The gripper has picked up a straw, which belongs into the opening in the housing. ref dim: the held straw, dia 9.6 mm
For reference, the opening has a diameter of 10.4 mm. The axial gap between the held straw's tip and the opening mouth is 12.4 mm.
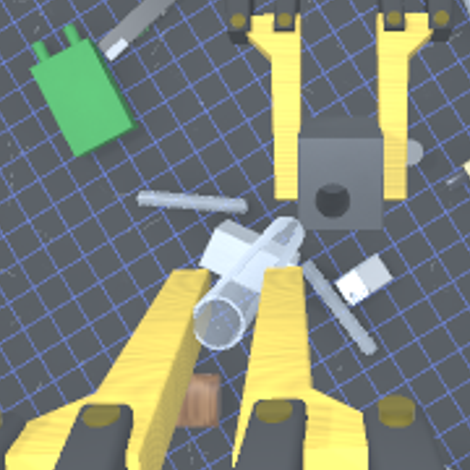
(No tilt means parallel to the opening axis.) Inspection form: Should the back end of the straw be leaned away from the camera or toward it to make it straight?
The back end should be leaned 4° away from the camera.
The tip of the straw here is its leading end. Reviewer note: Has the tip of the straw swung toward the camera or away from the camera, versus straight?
The tip has swung 4° away from the camera.
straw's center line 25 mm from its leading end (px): (269,256)
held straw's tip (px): (286,233)
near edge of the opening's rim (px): (334,183)
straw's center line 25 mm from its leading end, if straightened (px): (279,264)
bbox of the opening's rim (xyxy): [315, 183, 350, 218]
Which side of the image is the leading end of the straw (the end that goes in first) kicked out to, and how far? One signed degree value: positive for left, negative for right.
-6°
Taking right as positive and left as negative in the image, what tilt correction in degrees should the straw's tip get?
-6°
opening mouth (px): (332,200)
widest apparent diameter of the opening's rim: 36 px
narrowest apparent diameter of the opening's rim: 35 px
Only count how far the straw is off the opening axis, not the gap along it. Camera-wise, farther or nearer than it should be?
Farther
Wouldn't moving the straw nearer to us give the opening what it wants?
Yes
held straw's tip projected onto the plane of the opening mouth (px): (289,220)
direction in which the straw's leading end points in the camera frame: [0.15, -0.07, 0.99]
